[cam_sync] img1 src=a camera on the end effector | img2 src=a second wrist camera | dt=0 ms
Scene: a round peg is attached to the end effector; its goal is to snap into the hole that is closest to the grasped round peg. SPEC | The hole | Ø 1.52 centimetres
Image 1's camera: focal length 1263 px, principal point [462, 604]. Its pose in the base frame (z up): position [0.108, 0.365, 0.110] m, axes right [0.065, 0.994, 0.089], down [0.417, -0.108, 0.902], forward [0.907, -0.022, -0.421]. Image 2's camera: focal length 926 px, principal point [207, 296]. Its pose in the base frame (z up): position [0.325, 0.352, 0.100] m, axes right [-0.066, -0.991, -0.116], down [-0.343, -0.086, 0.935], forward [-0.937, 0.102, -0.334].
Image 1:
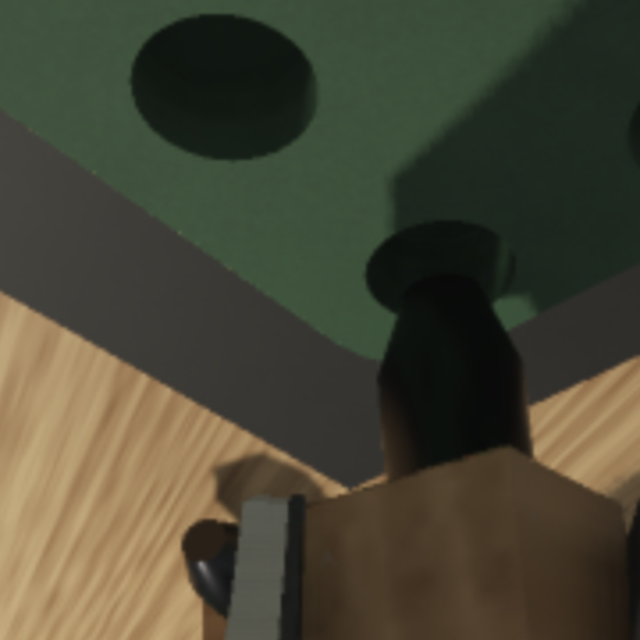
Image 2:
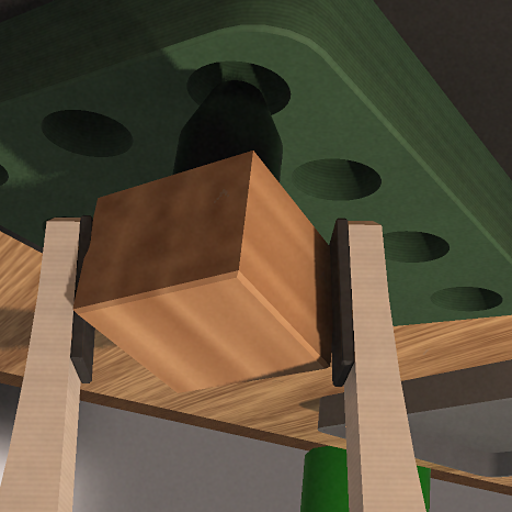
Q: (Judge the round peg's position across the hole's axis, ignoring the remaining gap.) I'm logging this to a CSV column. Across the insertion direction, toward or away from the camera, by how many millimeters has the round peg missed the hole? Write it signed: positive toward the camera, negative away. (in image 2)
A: 1
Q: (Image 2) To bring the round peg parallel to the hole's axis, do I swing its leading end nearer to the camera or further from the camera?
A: Nearer
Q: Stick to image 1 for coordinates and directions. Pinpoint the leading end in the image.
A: [442, 293]
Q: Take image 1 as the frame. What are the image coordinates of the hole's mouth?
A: [440, 273]
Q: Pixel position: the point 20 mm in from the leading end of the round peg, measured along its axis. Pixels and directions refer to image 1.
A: [461, 482]
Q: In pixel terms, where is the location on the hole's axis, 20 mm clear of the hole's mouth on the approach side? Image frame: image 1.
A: [458, 442]
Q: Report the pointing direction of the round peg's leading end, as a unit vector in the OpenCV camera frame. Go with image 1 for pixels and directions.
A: [-0.09, -0.97, 0.23]
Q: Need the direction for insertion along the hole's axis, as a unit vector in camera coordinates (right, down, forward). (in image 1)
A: [-0.09, -0.90, 0.42]
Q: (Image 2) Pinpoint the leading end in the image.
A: [237, 100]
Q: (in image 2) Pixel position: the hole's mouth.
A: [238, 91]
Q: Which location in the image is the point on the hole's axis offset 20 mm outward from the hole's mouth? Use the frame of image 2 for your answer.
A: [223, 216]
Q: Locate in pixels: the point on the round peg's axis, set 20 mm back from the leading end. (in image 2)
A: [221, 210]
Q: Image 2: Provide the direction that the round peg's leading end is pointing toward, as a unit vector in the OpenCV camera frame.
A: [0.12, -0.85, 0.52]
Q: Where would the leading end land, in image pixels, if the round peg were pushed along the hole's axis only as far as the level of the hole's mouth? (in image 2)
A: [238, 88]
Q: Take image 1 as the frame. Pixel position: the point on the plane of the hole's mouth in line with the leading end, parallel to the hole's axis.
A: [441, 278]
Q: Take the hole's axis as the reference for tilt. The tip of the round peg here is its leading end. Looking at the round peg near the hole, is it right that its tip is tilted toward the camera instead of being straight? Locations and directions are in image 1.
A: Yes
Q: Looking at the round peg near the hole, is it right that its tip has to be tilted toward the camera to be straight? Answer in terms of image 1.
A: No
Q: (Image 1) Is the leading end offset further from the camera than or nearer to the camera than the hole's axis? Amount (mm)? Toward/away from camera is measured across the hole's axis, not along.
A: Further, 1 mm
